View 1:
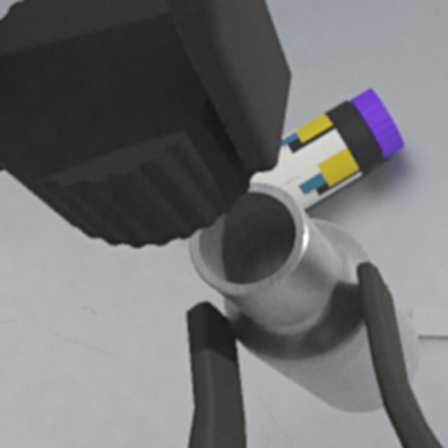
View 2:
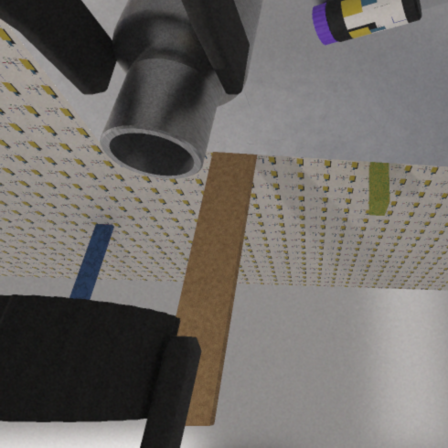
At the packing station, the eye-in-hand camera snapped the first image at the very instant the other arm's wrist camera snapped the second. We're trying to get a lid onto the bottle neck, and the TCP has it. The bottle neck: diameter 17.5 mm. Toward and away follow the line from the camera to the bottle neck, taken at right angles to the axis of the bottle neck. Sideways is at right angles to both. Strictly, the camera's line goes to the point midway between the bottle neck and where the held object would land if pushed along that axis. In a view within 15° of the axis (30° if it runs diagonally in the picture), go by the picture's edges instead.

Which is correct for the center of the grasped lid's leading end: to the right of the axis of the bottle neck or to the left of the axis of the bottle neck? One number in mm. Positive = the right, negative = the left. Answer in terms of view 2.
-1.3

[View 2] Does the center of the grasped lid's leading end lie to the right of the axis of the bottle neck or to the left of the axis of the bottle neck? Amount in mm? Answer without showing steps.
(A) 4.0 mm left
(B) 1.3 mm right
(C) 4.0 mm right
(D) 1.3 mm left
D

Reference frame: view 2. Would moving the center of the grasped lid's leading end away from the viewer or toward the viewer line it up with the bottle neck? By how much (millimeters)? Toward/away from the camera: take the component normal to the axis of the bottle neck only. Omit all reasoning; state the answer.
1.0 mm away

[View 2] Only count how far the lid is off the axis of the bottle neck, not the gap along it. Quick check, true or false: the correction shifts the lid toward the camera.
False

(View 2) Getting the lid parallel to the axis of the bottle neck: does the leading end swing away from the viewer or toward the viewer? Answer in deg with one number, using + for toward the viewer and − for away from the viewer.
-4

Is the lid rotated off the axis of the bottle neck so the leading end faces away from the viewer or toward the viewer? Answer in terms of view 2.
toward
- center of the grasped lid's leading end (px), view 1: [156, 147]
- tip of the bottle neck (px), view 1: [247, 237]
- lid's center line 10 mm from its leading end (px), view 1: [108, 89]
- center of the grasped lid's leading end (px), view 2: [92, 311]
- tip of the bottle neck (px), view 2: [153, 156]
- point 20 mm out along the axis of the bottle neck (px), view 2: [119, 260]
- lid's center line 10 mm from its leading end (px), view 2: [66, 388]
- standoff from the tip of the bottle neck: 28.4 mm
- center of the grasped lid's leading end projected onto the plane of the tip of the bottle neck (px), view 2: [146, 151]
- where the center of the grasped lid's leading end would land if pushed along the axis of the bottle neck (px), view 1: [253, 246]
